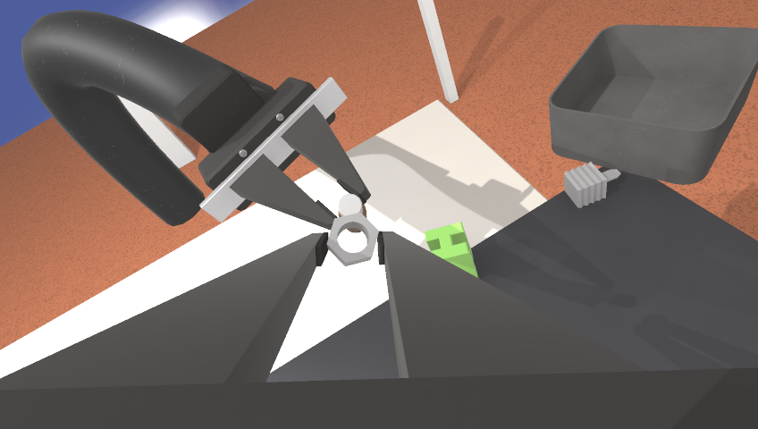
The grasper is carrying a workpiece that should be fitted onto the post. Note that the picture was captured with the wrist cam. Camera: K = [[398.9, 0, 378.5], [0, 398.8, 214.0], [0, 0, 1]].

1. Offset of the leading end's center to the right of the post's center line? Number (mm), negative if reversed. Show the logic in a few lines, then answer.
Leading end at (352, 242), post at (349, 205)
Gap along the axis ≈ 13.1 mm
Pushed straight on, it lands at (353, 243)
Its miss has a component of 4.0 px to the right
Scale that way ≈ 2.52 px/mm
Offset = 4.0 / 2.52 = 1.6 mm
Answer: 1.6
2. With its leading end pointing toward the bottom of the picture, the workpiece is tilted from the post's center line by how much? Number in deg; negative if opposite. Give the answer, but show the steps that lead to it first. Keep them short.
Leading end at (352, 242)
10 mm back along its center line: (353, 236)
If it were straight, that would be at (350, 241)
The difference has a component of 4.9 px toward the top of the picture
At about 2.95 px/mm, that's 4.9 / 2.95 = 1.7 mm
Its rear end leans asin(1.7 / 10) = 10° that way, so its leading end points toward the bottom of the picture
Answer: 10
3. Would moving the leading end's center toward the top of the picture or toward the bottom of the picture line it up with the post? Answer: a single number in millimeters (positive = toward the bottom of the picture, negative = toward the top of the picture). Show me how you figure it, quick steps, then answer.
Leading end at (352, 242), post at (349, 205)
Gap along the axis ≈ 13.1 mm
Pushed straight on, it lands at (353, 243)
Its miss has a component of 38.3 px toward the bottom of the picture
Scale that way ≈ 2.5 px/mm
Offset = 38.3 / 2.5 = 15.3 mm
Answer: -15.3
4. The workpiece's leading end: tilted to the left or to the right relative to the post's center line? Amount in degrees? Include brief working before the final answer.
Leading end at (352, 242)
10 mm back along its center line: (353, 236)
If it were straight, that would be at (350, 241)
The difference has a component of 2.5 px to the right
At about 2.96 px/mm, that's 2.5 / 2.96 = 0.8 mm
Its rear end leans asin(0.8 / 10) = 5° that way, so its leading end points to the left
Answer: 5 degrees left
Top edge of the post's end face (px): (349, 193)
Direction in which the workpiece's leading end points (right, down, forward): [-0.11, 0.27, 0.96]
